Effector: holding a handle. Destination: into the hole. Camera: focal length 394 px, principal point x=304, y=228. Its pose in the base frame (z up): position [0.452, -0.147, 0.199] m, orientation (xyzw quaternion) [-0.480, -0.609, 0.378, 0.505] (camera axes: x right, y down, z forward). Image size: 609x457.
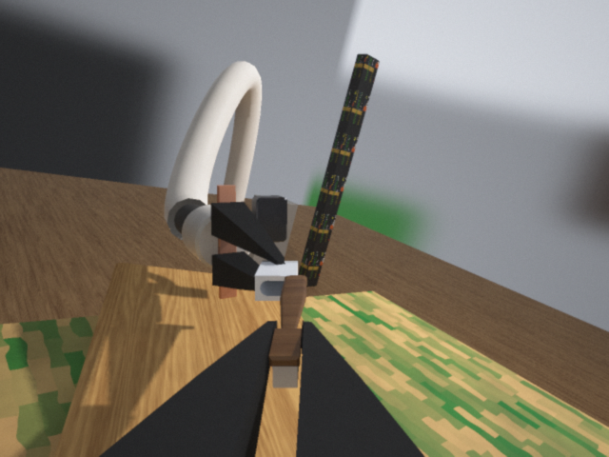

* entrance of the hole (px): x=275, y=288
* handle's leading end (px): x=295, y=277
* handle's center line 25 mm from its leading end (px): x=294, y=289
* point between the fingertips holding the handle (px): x=289, y=327
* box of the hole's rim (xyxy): [260, 280, 290, 296]
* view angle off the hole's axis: 19°
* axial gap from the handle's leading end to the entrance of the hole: 8.1 mm
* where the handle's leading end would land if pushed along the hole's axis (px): x=296, y=273
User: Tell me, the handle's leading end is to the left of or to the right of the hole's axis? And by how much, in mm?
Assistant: right, 11.2 mm
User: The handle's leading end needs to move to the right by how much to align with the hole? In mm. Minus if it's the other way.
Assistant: -11.2
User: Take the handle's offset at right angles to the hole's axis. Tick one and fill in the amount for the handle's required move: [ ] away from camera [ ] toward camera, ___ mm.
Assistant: Away from camera, 12.7 mm
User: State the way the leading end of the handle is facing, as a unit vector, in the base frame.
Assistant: [-1.00, 0.00, -0.04]
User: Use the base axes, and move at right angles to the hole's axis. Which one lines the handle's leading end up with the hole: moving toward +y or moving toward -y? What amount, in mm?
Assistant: -y, 10.7 mm
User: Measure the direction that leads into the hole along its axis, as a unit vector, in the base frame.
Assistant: [-1.00, 0.00, -0.04]
